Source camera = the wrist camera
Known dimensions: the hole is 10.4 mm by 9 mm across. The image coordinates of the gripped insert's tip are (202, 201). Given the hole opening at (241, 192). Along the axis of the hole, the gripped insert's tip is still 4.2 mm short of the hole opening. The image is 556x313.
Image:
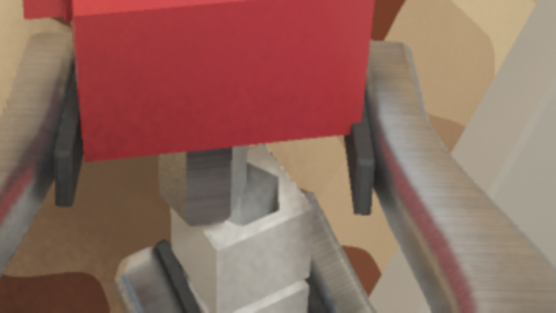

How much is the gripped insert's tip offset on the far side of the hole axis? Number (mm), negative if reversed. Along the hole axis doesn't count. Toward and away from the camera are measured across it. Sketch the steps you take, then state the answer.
Tip at (202, 201), hole at (241, 192)
Gap along the axis ≈ 4.2 mm
Pushed straight in, it lands at (202, 225)
Its miss has a component of 33.0 px closer to the camera
Scale that way ≈ 6.67 px/mm
Offset = 33.0 / 6.67 = 4.9 mm
Answer: -4.9

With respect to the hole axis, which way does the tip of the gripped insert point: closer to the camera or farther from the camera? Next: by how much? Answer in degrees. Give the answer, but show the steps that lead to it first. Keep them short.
Tip at (202, 201)
20 mm back along its center line: (203, 78)
If it were straight, that would be at (201, 77)
The difference has a component of 0.6 px closer to the camera
At about 6.72 px/mm, that's 0.6 / 6.72 = 0.1 mm
Its tail end leans asin(0.1 / 20) = 0° that way
Answer: 0°

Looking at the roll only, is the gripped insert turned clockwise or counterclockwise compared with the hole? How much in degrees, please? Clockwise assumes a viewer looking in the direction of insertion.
20° clockwise

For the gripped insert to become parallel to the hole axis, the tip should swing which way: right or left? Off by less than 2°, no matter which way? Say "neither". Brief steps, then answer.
Tip at (202, 201)
20 mm back along its center line: (203, 78)
If it were straight, that would be at (201, 77)
The difference has a component of 1.8 px right
At about 9.39 px/mm, that's 1.8 / 9.39 = 0.2 mm
Its tail end leans asin(0.2 / 20) = 1° that way, so its tip points left
Answer: neither
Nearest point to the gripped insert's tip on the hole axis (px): (241, 169)
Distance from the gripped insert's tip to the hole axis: 6.7 mm
